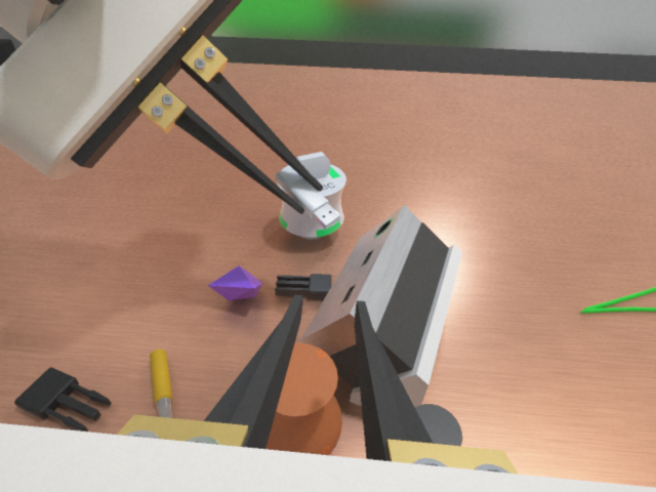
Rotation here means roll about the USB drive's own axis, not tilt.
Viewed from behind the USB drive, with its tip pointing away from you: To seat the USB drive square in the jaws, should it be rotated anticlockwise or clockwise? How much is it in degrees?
22 deg clockwise
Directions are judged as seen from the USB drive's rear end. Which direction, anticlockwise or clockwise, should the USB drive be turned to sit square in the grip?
clockwise
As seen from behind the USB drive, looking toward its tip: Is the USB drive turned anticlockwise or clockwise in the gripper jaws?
anticlockwise
